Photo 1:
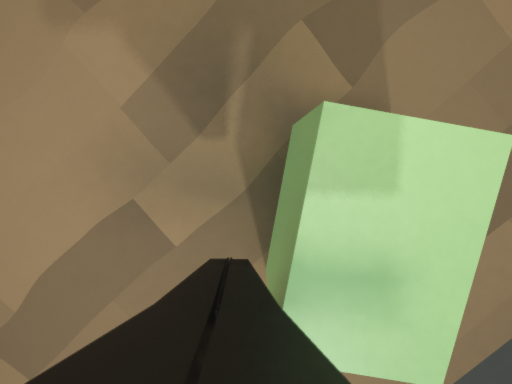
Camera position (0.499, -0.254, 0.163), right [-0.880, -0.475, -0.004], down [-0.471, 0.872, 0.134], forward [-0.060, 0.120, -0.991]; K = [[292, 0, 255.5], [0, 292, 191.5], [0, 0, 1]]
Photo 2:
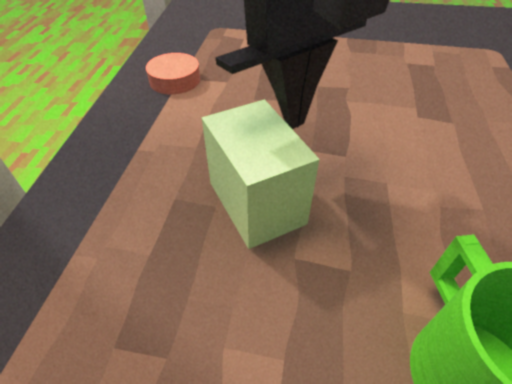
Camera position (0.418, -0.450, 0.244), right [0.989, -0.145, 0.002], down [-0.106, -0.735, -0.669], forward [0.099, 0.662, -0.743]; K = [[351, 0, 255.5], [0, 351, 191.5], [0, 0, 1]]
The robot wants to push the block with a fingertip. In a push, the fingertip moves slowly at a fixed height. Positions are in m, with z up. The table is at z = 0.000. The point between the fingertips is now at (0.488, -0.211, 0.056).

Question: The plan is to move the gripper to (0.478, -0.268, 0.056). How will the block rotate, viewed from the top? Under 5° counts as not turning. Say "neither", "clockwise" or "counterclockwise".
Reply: clockwise

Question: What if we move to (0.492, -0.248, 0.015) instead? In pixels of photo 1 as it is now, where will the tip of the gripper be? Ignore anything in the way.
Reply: (263, 169)

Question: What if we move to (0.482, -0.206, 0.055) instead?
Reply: (237, 282)

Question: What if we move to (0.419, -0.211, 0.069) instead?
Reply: (398, 369)

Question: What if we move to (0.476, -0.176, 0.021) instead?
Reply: (225, 306)

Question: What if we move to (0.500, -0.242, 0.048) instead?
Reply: (241, 177)
